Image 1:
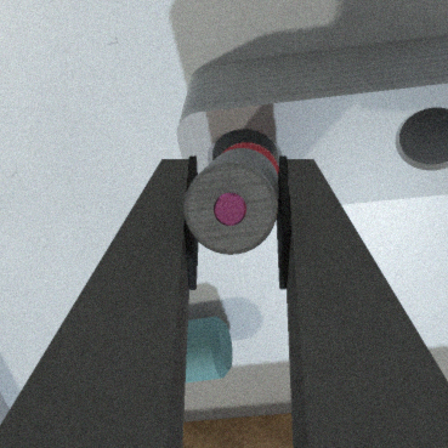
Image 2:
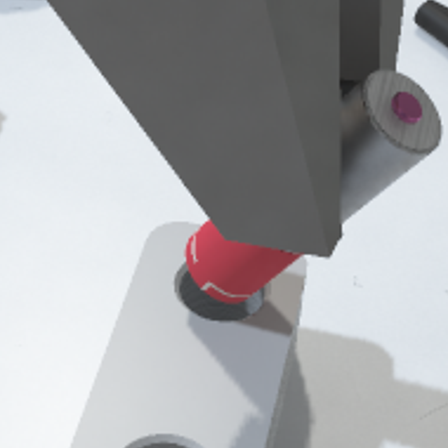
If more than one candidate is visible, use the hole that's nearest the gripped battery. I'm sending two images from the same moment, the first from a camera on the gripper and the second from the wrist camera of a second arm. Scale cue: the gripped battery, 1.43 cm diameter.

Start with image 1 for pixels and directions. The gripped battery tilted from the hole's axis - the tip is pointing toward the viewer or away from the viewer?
away

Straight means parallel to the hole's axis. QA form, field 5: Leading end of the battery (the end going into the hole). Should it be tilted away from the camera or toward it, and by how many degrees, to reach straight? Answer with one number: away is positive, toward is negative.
-31°
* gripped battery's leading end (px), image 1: (246, 175)
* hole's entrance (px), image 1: (245, 159)
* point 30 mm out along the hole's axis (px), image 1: (233, 250)
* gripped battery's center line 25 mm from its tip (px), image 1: (239, 189)
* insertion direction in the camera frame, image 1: [0.05, -0.53, 0.84]
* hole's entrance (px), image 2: (222, 285)
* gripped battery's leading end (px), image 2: (220, 265)
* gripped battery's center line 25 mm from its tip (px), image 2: (304, 194)
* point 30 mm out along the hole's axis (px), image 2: (234, 152)
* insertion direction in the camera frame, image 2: [-0.06, 0.72, 0.69]
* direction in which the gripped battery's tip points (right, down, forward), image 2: [-0.52, 0.46, 0.72]
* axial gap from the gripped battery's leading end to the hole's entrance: 5.4 mm
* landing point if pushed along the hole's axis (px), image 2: (219, 288)
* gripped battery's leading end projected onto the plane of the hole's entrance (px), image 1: (248, 160)
